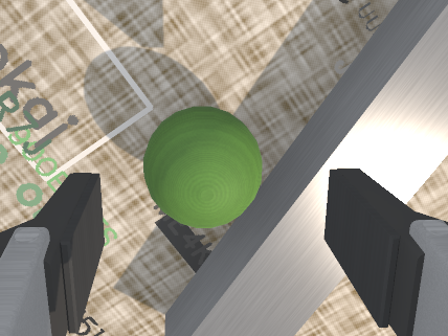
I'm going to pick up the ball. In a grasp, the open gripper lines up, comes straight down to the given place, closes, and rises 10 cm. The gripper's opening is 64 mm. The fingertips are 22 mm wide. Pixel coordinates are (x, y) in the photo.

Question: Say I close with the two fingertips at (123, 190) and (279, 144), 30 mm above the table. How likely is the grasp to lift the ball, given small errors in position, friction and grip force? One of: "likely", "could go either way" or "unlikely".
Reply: could go either way
